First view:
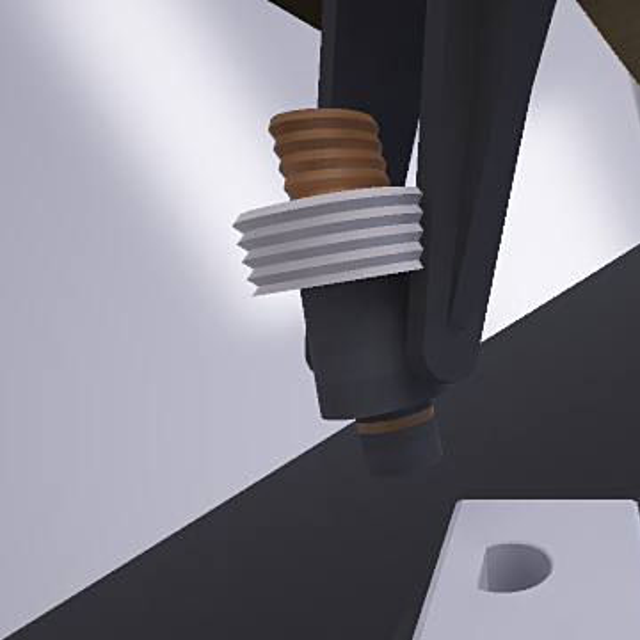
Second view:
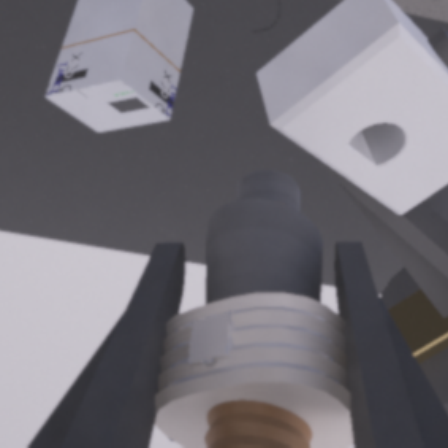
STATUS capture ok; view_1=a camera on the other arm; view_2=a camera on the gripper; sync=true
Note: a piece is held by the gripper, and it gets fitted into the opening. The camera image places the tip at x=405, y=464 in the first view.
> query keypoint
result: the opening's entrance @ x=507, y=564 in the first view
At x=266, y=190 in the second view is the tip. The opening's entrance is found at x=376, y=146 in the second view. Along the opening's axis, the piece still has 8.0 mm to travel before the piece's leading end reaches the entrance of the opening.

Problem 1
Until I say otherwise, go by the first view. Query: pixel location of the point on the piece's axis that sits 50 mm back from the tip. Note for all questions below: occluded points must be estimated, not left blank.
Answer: x=328, y=140
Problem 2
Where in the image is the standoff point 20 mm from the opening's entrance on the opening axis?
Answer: x=502, y=437
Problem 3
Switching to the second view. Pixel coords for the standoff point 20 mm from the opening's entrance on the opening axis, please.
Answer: x=411, y=224
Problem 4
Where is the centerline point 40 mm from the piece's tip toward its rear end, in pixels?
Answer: x=261, y=418
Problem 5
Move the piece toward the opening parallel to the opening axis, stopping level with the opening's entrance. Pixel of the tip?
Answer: x=259, y=160
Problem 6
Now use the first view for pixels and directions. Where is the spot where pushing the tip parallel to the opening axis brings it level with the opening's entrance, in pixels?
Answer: x=409, y=507
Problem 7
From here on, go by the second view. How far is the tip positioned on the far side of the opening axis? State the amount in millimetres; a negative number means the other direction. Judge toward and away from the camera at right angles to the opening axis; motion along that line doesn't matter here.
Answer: -8
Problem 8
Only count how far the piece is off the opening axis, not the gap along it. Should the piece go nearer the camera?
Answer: No
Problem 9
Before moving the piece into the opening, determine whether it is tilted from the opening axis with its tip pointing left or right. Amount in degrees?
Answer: right, 11.2°
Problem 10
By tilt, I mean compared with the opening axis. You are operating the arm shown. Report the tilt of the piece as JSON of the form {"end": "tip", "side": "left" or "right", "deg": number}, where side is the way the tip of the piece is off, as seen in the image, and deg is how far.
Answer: {"end": "tip", "side": "right", "deg": 11.2}
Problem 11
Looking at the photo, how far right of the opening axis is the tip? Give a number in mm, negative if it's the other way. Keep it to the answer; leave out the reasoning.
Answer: -24
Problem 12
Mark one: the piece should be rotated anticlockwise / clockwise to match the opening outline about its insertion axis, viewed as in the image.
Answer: anticlockwise
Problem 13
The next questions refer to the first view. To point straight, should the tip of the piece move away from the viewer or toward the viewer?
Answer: away
